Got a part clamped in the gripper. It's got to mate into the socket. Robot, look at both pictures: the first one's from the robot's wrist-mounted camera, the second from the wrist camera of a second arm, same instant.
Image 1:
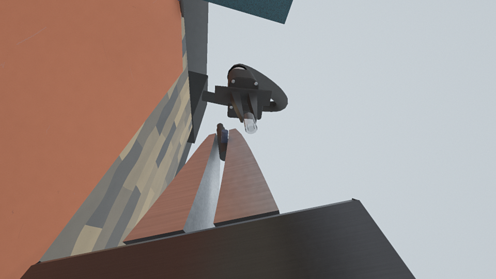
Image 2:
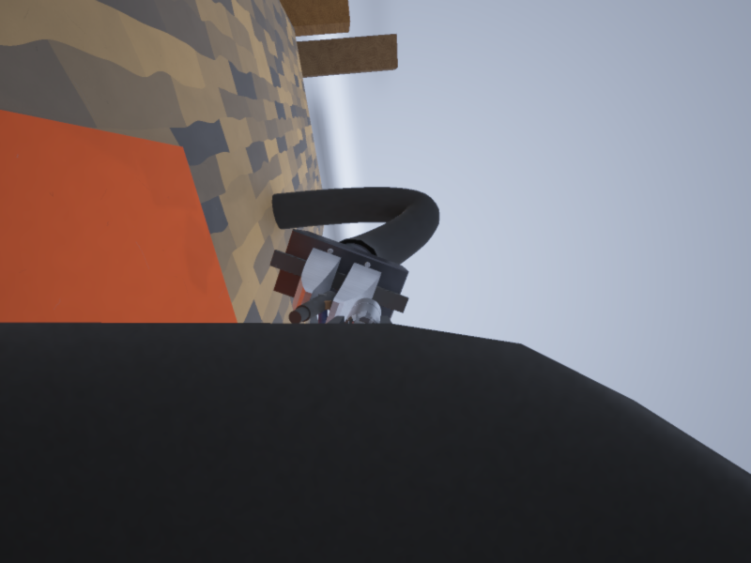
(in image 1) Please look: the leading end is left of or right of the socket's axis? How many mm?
left, 31.1 mm
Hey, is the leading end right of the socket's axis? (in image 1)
no
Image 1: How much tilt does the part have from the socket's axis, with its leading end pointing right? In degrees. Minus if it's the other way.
-7
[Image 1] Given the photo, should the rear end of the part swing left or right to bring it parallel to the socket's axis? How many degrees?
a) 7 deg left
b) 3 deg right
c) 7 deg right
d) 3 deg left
a
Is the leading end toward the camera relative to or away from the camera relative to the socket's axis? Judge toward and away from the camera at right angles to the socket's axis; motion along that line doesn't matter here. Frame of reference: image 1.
toward
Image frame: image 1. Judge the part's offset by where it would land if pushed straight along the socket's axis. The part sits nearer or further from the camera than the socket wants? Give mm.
Nearer, 8.5 mm.
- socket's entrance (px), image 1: [251, 128]
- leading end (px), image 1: [220, 125]
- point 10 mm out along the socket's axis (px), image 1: [252, 133]
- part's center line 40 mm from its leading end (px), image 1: [224, 148]
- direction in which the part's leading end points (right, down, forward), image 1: [-0.23, -0.52, 0.82]
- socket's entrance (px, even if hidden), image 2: [366, 312]
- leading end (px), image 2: [294, 317]
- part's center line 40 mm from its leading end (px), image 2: [324, 301]
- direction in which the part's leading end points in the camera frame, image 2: [-0.15, 0.11, -0.98]
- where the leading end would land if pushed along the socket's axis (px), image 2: [292, 319]
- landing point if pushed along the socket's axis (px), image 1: [220, 124]
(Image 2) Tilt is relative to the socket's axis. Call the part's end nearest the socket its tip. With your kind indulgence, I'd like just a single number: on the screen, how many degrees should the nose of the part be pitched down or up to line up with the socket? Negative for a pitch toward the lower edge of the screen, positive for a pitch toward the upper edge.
-2°
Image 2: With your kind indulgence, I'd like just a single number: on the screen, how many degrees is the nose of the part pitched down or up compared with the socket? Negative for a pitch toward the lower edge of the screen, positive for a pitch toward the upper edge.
+2°
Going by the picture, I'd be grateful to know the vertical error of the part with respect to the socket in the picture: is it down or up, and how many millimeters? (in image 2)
Down, 3.4 mm
